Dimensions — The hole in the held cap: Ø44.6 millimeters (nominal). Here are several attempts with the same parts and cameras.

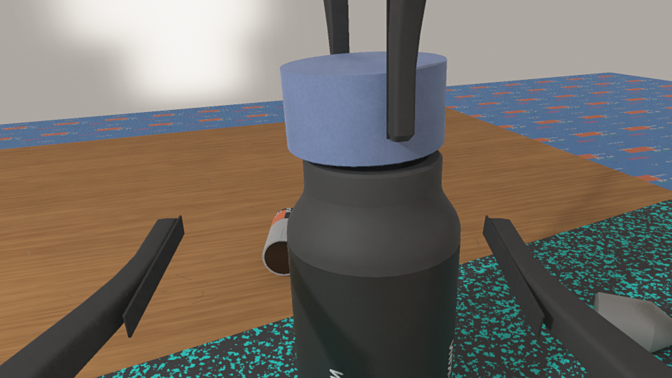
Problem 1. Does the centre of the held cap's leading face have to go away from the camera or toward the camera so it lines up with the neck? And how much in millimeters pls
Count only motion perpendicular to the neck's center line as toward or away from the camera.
2.4 mm toward
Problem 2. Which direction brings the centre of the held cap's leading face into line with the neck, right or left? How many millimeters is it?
2.1 mm right

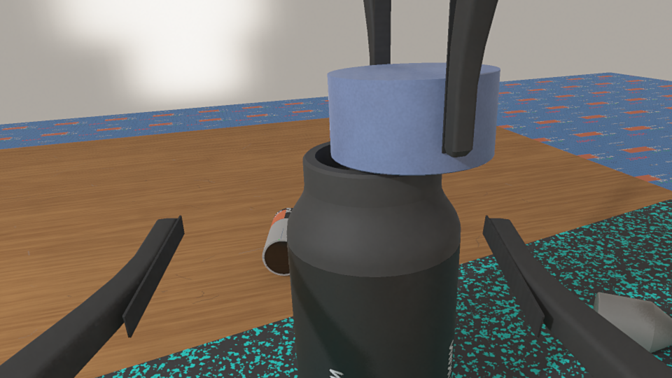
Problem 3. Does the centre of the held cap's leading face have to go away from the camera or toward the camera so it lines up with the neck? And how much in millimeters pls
1.5 mm away
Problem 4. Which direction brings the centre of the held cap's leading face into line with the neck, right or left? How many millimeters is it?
12.1 mm left

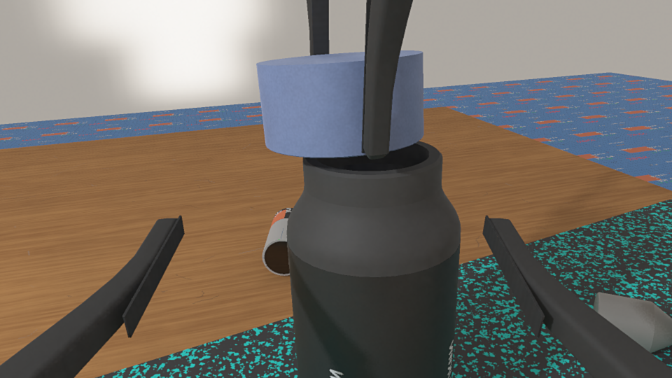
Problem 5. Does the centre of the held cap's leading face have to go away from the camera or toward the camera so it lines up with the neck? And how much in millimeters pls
1.1 mm toward
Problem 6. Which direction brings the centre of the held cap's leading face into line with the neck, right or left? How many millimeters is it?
8.6 mm right

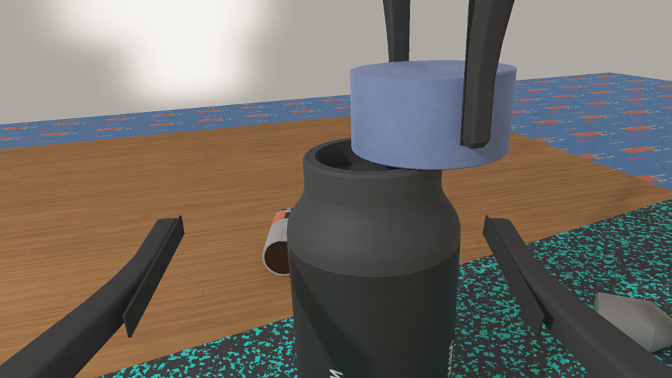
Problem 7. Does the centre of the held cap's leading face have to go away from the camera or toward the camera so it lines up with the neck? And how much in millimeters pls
6.5 mm toward
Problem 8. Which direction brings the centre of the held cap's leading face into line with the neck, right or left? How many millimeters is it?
17.8 mm left

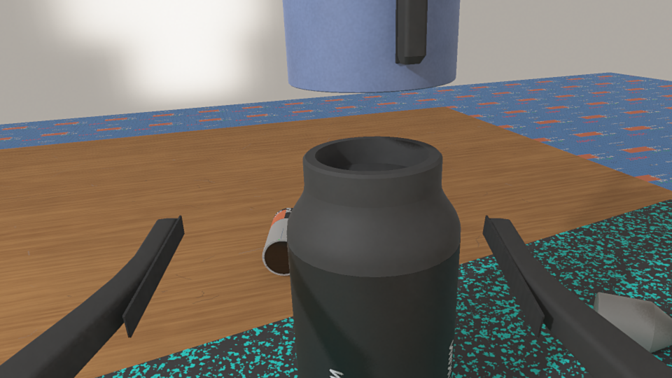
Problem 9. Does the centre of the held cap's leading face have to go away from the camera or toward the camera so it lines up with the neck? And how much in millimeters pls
0.0 mm
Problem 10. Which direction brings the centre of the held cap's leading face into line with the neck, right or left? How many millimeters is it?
0.0 mm

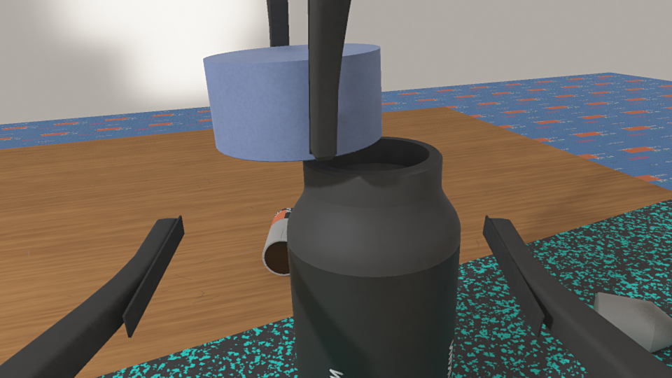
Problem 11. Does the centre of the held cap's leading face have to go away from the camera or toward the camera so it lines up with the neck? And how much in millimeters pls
5.7 mm away
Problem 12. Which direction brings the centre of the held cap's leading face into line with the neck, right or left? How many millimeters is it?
22.0 mm right

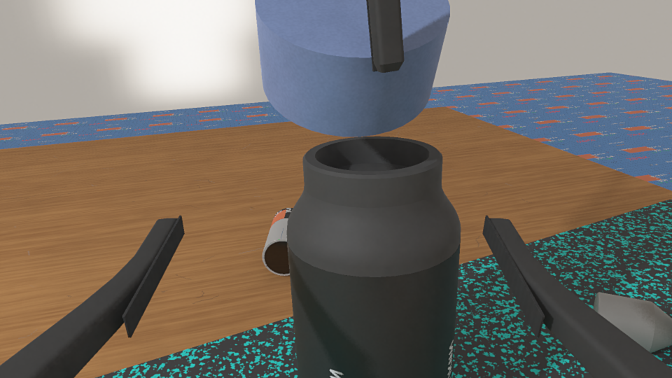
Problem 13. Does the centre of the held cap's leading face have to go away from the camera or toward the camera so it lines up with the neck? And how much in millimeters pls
3.0 mm away
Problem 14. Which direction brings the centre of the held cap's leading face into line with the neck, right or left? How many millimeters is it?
7.1 mm right

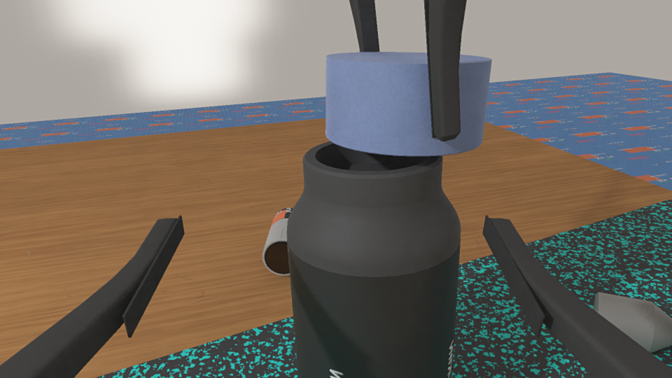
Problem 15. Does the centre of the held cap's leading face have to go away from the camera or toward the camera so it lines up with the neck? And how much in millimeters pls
5.3 mm toward
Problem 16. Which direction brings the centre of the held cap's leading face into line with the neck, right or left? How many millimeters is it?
9.7 mm left
